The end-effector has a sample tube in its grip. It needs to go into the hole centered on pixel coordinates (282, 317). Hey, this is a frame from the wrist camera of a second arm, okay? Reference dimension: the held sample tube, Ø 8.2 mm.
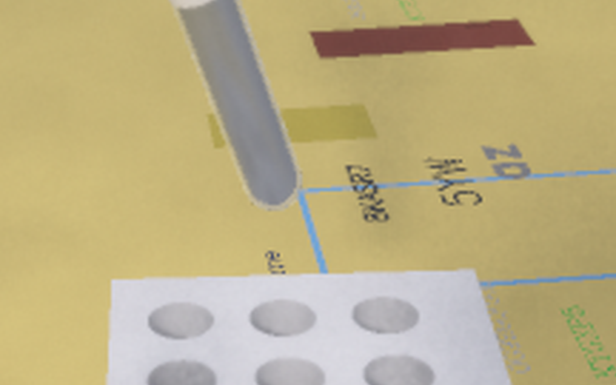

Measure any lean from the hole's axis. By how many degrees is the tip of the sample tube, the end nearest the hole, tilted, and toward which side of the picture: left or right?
17° to the right

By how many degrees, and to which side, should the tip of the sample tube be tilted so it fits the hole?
17° to the left

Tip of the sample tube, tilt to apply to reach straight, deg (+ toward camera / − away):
11°

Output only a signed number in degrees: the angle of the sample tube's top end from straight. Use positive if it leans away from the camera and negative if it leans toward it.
-11

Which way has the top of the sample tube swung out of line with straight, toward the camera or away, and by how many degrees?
Toward the camera, 11°

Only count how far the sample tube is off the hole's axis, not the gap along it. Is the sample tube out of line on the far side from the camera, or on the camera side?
On the far side from the camera, 13 mm.

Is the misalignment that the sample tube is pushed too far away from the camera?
Yes

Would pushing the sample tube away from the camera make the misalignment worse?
Yes

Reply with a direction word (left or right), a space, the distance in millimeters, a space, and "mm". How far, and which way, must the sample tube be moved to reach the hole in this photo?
right 1 mm

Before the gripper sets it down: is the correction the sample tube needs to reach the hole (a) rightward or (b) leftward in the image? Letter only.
a

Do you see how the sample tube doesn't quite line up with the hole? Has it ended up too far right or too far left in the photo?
It's ended up too far left.
